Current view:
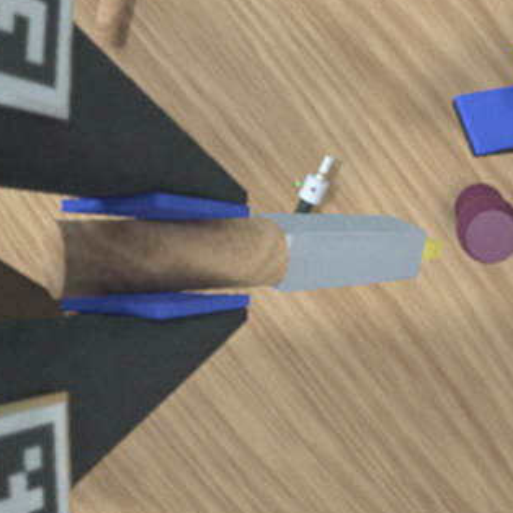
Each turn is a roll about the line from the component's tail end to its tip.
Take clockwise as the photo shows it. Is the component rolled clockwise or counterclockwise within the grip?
clockwise
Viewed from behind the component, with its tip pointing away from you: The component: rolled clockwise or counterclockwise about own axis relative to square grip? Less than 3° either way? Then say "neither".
clockwise
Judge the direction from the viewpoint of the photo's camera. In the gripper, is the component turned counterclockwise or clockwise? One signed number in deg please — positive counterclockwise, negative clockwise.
-19
